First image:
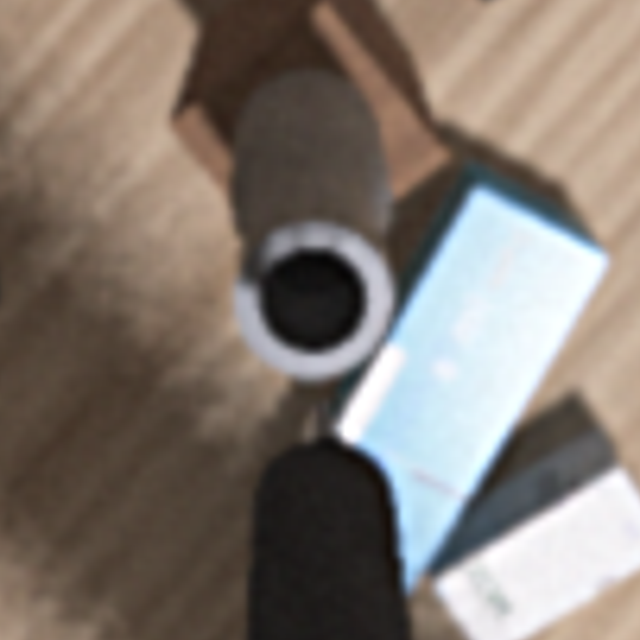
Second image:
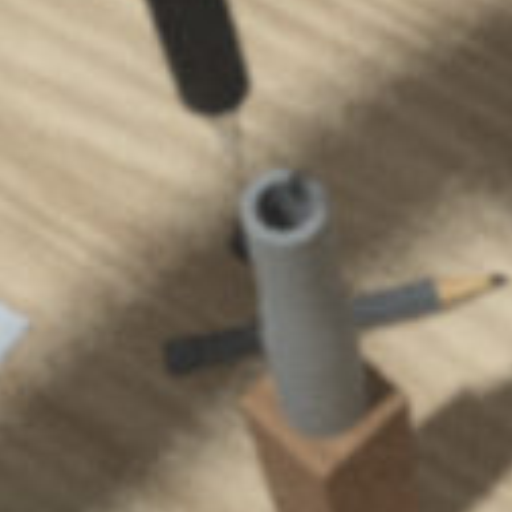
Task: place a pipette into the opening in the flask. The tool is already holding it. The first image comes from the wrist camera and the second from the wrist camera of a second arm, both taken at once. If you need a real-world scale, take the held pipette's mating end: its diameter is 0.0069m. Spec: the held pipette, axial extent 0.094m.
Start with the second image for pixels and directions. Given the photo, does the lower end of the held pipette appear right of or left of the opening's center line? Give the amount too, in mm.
left, 6 mm
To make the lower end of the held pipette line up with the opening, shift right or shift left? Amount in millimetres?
right, 6 mm
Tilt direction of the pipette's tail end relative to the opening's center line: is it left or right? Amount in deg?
left, 2°
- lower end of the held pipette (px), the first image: (321, 406)
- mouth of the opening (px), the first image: (313, 300)
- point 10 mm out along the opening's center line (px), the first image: (313, 326)
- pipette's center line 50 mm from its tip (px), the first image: (328, 631)
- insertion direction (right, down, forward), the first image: [-0.04, -0.20, 0.98]
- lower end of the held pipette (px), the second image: (239, 167)
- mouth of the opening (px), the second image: (284, 206)
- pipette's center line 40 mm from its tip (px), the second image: (197, 33)
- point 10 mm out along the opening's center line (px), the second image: (278, 178)
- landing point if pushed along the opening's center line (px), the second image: (250, 212)
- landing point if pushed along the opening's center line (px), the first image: (319, 359)
